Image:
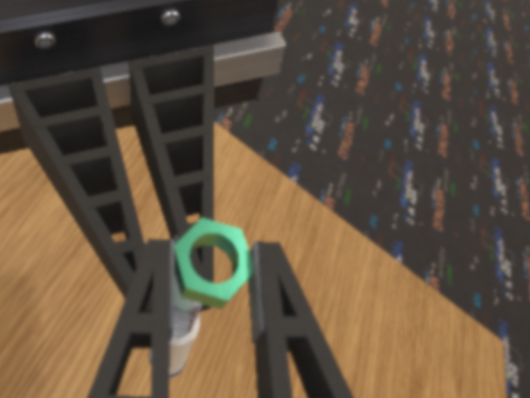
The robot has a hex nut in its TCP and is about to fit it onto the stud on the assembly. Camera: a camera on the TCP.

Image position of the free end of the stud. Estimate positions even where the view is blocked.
x=184, y=290
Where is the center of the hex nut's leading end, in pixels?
x=208, y=269
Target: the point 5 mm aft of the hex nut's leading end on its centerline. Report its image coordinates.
x=212, y=260
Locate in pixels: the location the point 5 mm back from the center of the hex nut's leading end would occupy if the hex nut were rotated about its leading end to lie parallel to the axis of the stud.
x=211, y=260
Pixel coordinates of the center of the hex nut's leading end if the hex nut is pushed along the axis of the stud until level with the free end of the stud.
x=205, y=277
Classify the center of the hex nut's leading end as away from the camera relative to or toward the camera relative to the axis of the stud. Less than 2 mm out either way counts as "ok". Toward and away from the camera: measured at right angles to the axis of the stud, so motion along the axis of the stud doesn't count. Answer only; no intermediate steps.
Away
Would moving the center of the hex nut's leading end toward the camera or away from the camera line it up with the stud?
Toward
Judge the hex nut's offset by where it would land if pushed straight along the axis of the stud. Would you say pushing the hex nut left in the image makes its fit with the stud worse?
No
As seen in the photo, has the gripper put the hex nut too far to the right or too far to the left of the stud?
It has put it too far to the right.
